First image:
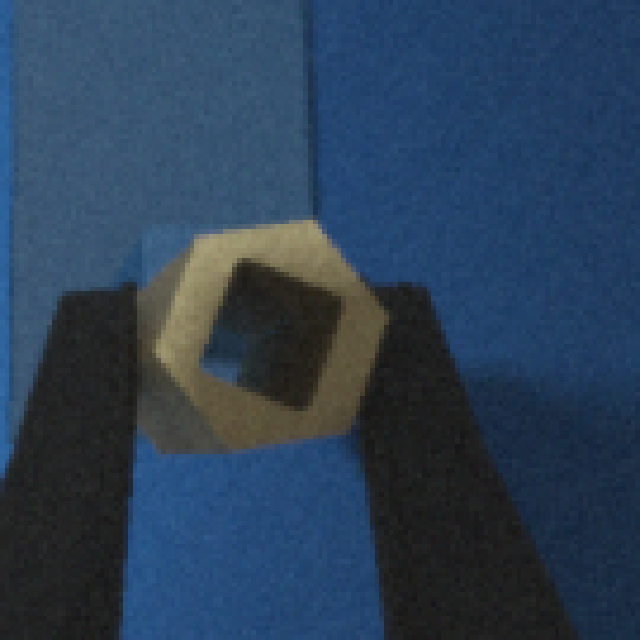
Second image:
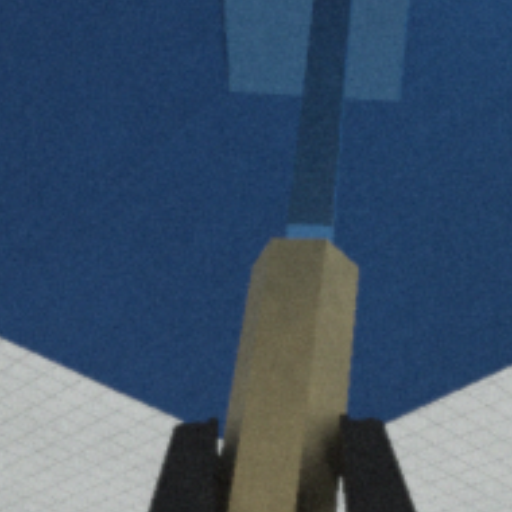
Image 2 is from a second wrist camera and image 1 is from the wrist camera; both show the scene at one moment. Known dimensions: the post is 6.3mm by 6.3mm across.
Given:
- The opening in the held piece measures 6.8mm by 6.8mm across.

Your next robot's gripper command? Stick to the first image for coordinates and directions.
Twist the held piece 22.4° anticlockwise, as seen from its rear end. Move the held piece 8.2 mm toward the top of the picture. Then guide it straight on.
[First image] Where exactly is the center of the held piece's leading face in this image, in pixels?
(193, 365)
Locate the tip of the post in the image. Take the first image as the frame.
(182, 266)
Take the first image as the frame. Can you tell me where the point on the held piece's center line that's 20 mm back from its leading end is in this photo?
(230, 350)
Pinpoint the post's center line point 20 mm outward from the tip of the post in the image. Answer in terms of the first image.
(206, 239)
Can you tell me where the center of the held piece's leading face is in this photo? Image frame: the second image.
(305, 265)
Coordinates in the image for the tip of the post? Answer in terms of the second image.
(309, 238)
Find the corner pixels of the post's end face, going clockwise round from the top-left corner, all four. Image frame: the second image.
(286, 223), (333, 226), (332, 254), (287, 251)
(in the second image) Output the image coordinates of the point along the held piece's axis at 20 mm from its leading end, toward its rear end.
(286, 407)
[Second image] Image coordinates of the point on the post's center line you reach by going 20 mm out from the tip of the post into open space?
(297, 365)
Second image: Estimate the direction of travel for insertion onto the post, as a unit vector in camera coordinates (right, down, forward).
[0.11, -0.74, 0.67]
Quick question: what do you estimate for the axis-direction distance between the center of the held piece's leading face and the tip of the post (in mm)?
10.4
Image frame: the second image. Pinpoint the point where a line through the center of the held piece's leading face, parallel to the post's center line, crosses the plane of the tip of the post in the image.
(311, 201)
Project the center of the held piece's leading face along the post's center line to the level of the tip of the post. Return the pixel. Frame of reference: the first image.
(181, 371)
